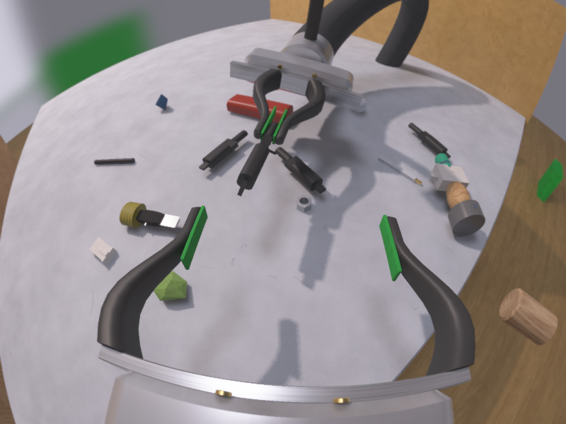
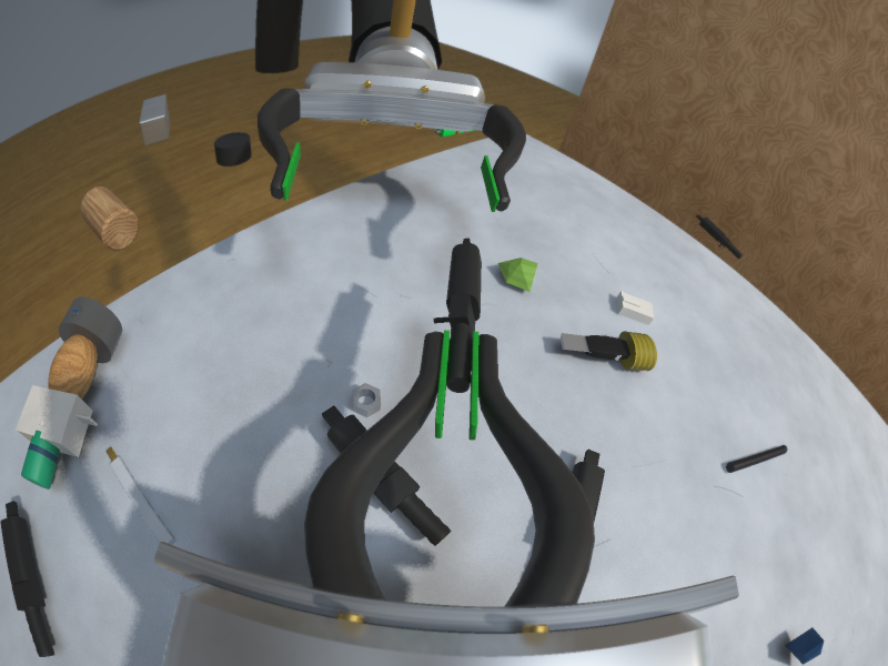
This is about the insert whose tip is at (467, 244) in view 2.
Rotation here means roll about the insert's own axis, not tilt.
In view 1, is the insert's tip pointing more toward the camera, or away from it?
toward
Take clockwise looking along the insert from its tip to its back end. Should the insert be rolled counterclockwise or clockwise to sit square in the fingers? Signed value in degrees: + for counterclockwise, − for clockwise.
12
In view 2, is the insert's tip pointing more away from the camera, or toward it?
away
